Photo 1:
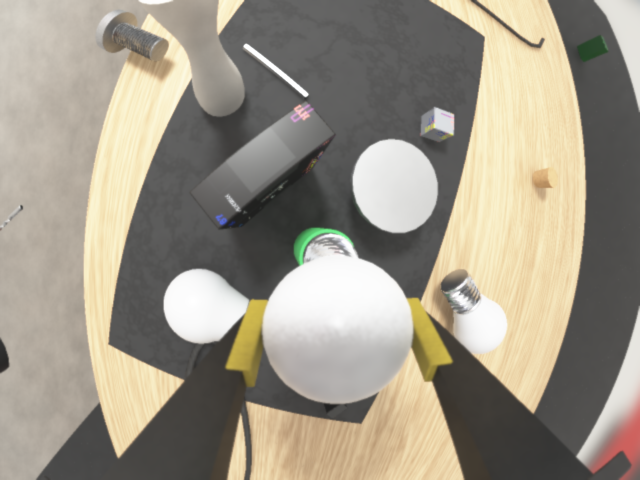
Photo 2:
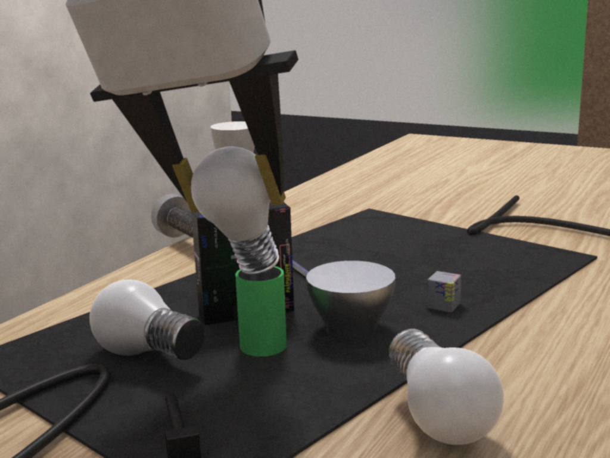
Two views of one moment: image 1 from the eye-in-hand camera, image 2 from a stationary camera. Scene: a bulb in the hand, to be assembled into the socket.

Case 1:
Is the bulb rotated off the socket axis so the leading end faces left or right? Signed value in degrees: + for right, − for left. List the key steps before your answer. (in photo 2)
Leading end at [260, 263]
50 mm back along its center line: [234, 194]
If it were straight, that would be at [256, 184]
The difference has a component of 21.9 px left
At about 1.69 px/mm, that's 21.9 / 1.69 = 13.0 mm
Its tail end leans asin(13.0 / 50) = 15° that way, so its leading end points right
Answer: 15
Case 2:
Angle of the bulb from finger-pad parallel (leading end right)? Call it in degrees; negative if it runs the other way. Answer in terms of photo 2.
0
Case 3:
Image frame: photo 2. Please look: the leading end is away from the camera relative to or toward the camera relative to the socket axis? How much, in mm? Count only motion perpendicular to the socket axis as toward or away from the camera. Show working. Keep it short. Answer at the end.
Photo 2: leading end at [260, 263], socket at [259, 273]
Photo 1: leading end at [330, 257], socket at [328, 258]
Let g be the gap along the axis, d the offset away from photo 2's camera, and s the offset to the right in photo 2
s ≈ 0.6 mm
In photo 2 it looks 6.2 mm out along the axis: 0.94 g + 0.35 d = 6.2
In photo 1 it looks 0.7 mm out along the axis: 0.23 g - 0.85 d + 0.48 s = 0.7
Solving: g = 6.2 mm, d = 1.2 mm
Answer: away, 1.2 mm
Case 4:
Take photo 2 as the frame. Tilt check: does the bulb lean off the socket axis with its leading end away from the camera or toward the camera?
away
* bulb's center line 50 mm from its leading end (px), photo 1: [336, 319]
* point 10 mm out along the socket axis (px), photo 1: [332, 260]
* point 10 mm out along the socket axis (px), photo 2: [258, 258]
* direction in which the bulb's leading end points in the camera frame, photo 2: [0.27, 0.82, 0.50]
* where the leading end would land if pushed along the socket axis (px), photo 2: [260, 272]
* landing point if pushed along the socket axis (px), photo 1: [328, 255]
